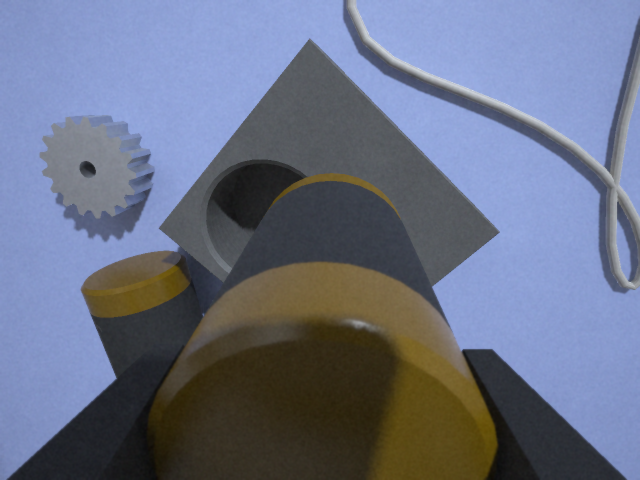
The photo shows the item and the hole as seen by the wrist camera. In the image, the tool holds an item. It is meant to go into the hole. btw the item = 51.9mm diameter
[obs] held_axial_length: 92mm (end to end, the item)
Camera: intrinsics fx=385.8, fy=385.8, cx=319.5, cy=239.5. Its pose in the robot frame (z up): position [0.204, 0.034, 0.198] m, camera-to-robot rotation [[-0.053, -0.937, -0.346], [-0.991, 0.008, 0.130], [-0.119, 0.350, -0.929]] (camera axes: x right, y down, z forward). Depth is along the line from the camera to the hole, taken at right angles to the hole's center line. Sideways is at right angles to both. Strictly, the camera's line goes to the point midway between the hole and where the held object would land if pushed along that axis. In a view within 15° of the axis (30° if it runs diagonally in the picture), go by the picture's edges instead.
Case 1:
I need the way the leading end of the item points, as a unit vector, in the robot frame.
[0.02, 0.07, -1.00]
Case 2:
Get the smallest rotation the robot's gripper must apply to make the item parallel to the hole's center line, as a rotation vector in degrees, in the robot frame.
[-4, 1, 0]
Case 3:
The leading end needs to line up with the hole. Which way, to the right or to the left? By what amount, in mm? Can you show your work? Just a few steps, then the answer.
Leading end at [331, 242], hole at [265, 227]
Gap along the axis ≈ 22.4 mm
Pushed straight in, it lands at [336, 223]
Its miss has a component of 61.2 px to the right
Scale that way ≈ 2.36 px/mm
Offset = 61.2 / 2.36 = 25.9 mm
=> 25.9 mm left
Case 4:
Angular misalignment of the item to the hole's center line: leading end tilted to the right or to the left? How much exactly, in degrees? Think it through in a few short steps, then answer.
Leading end at [331, 242]
50 mm back along its center line: [327, 318]
If it were straight, that would be at [313, 315]
The difference has a component of 13.6 px to the right
At about 4.05 px/mm, that's 13.6 / 4.05 = 3.4 mm
Its tail end leans asin(3.4 / 50) = 4° that way, so its leading end points to the left
=> 4° left
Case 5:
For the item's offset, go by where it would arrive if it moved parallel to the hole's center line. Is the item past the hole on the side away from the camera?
No
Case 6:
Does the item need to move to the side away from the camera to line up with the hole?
Yes
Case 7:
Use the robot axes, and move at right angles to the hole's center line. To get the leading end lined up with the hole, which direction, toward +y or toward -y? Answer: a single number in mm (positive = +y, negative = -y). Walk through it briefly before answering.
Move to the right ≈ -26.0 mm, along [-0.50, -0.86, 0.00]
Move further from the camera ≈ 16.8 mm, along [-0.86, 0.50, 0.00]
y: -26.0 × -0.86 + 16.8 × 0.5 = 30.8 mm
=> 30.8
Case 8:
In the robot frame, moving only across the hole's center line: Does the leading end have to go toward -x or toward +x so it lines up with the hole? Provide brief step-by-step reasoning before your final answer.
Move to the right ≈ -26.0 mm, along [-0.50, -0.86, 0.00]
Move further from the camera ≈ 16.8 mm, along [-0.86, 0.50, 0.00]
x: -26.0 × -0.5 + 16.8 × -0.86 = -1.4 mm
=> -x
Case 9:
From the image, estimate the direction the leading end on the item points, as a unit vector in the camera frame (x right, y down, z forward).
[0.05, -0.37, 0.93]
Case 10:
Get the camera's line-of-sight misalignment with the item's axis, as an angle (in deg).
22
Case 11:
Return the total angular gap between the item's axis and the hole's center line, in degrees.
4
